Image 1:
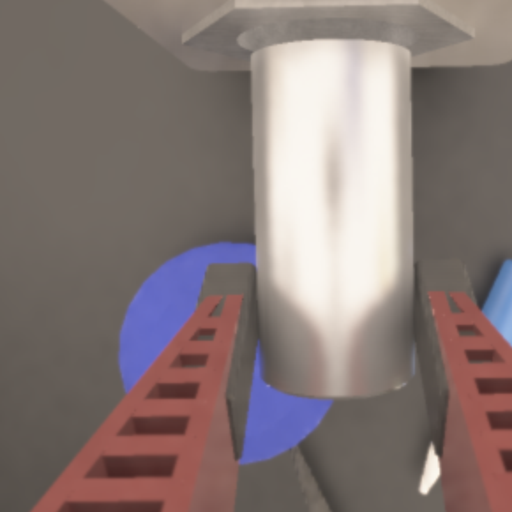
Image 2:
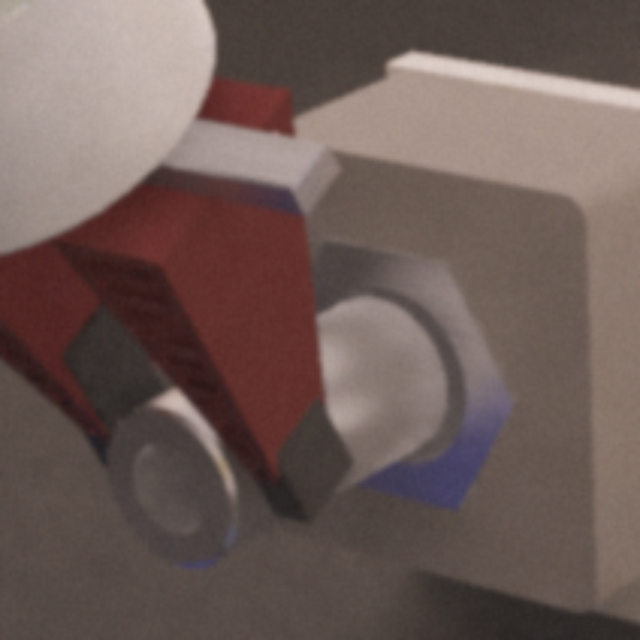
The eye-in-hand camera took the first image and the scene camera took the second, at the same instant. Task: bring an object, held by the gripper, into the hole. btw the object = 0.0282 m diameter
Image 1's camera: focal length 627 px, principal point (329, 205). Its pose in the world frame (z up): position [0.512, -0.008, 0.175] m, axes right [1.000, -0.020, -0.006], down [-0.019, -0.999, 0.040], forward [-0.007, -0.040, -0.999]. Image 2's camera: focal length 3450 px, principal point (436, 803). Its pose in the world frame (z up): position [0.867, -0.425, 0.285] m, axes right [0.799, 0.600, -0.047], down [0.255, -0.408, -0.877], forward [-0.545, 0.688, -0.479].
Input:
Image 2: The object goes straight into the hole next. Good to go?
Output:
Yes. It's lined up and straight, so slide it straight in.
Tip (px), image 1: (330, 56)
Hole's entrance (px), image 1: (328, 41)
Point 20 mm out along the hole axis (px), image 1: (330, 152)
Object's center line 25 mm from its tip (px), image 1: (333, 197)
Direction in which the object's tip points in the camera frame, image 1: [-0.02, -1.00, -0.04]
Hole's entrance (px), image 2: (391, 376)
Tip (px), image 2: (382, 374)
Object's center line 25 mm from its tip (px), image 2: (292, 423)
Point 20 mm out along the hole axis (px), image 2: (320, 413)
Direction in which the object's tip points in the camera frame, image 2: [0.60, -0.41, 0.69]
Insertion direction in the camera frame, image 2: [0.60, -0.41, 0.69]
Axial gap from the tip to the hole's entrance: 3.0 mm
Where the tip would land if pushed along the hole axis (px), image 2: (392, 369)
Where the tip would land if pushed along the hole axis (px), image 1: (330, 39)
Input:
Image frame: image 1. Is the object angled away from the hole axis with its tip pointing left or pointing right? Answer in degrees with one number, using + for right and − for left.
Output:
0
